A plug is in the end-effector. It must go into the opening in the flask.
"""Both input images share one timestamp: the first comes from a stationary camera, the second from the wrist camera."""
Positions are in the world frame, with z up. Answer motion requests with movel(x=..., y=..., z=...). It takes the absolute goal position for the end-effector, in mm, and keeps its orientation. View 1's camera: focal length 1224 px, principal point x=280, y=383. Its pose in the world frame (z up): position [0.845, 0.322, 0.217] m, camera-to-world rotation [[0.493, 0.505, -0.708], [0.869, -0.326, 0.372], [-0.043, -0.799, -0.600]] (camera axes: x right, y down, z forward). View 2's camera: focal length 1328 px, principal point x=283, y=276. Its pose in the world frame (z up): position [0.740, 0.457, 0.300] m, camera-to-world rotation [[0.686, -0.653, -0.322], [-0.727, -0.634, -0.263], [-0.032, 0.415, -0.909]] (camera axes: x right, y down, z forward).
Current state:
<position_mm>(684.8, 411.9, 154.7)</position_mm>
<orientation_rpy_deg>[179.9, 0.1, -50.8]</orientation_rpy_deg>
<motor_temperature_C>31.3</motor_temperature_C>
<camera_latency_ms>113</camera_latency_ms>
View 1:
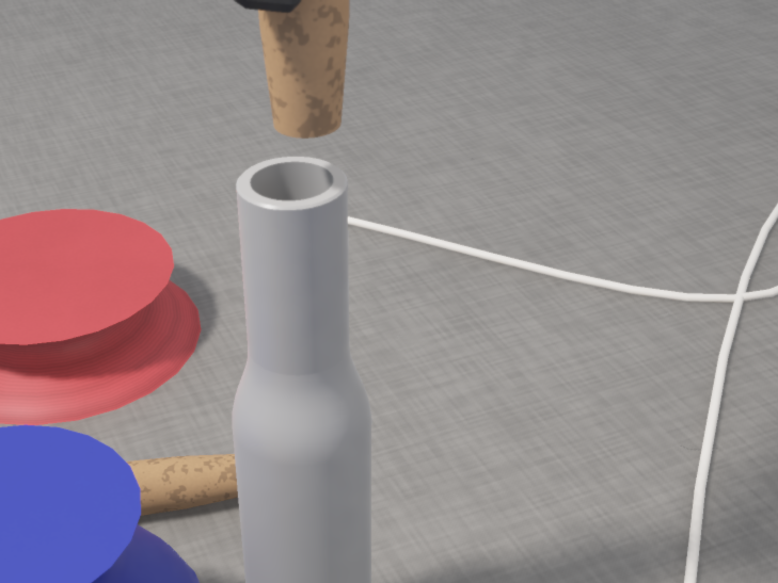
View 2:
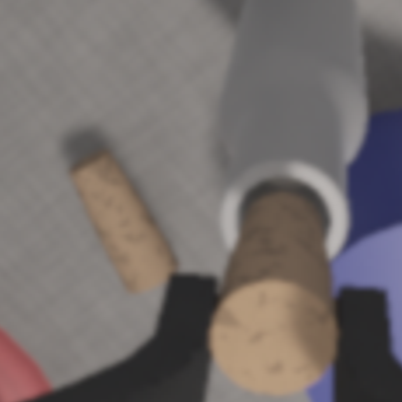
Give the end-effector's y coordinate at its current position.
411.9 mm
